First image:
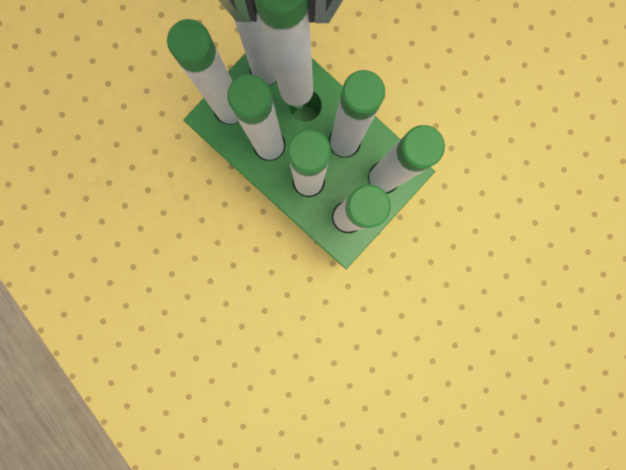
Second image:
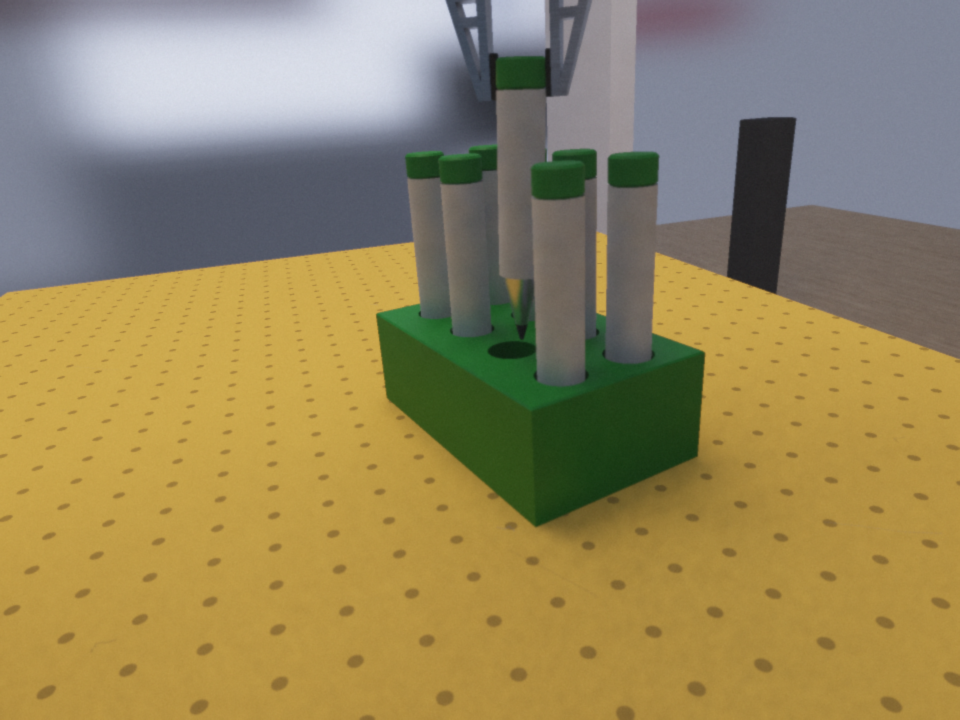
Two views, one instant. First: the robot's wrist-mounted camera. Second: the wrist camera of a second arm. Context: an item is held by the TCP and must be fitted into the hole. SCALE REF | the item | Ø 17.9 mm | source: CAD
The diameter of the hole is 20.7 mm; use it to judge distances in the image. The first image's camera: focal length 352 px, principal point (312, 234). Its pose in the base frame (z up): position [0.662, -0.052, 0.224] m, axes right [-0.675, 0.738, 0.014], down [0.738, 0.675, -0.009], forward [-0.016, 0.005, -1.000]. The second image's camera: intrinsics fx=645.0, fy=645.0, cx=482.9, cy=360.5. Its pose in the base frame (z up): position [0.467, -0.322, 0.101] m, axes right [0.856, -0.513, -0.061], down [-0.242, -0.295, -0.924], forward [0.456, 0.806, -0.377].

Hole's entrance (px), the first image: (305, 105)
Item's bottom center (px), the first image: (299, 108)
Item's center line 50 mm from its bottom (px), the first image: (293, 70)
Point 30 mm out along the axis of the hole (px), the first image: (304, 84)
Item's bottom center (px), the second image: (521, 339)
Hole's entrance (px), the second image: (512, 349)
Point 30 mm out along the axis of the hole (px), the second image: (508, 280)
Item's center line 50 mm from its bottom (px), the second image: (521, 218)
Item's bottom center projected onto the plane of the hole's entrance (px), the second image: (522, 347)
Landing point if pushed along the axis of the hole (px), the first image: (299, 111)
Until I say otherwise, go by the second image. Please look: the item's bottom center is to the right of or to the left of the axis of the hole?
Right
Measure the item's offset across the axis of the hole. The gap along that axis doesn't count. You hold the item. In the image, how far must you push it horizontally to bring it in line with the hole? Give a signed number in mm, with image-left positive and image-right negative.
+4 mm
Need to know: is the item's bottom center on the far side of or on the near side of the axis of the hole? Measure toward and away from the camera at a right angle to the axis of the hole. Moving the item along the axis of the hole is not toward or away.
Far side
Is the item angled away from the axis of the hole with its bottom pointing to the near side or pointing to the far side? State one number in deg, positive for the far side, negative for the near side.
1
